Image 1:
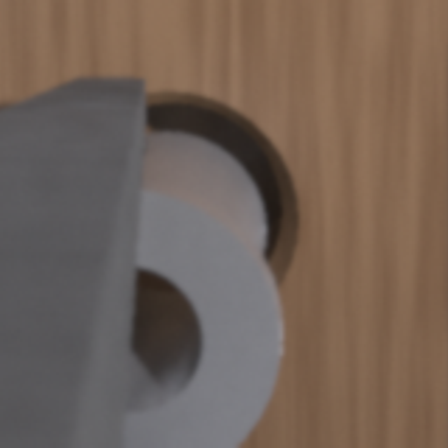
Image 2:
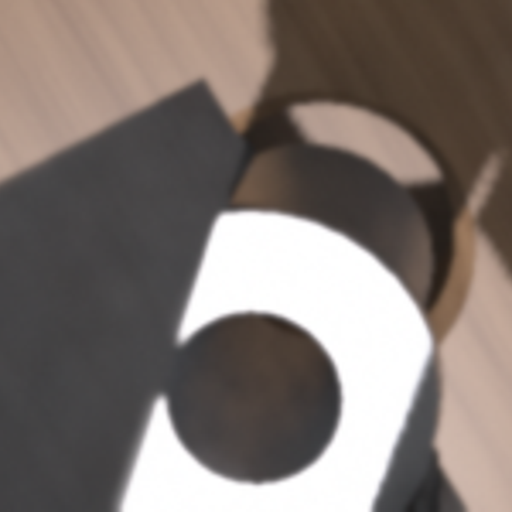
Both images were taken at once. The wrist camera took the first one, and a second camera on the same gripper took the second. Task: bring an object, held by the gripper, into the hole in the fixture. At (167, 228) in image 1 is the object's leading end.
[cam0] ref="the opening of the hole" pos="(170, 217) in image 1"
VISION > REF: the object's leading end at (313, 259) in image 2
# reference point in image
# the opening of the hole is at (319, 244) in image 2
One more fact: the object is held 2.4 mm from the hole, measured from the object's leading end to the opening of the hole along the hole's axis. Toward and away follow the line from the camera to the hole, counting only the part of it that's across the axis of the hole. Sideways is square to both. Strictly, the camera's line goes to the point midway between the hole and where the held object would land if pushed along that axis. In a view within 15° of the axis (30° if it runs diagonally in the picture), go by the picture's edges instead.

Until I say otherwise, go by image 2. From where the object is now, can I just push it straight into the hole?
Yes. It's lined up and straight, so slide it straight in.

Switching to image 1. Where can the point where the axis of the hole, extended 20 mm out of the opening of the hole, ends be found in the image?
(132, 324)

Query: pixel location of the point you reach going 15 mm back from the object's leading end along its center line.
(139, 307)

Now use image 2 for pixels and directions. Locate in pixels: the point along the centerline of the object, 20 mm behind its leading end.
(254, 395)

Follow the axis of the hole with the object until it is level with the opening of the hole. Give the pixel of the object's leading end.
(318, 246)

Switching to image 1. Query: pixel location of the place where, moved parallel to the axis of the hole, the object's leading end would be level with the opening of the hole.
(171, 217)
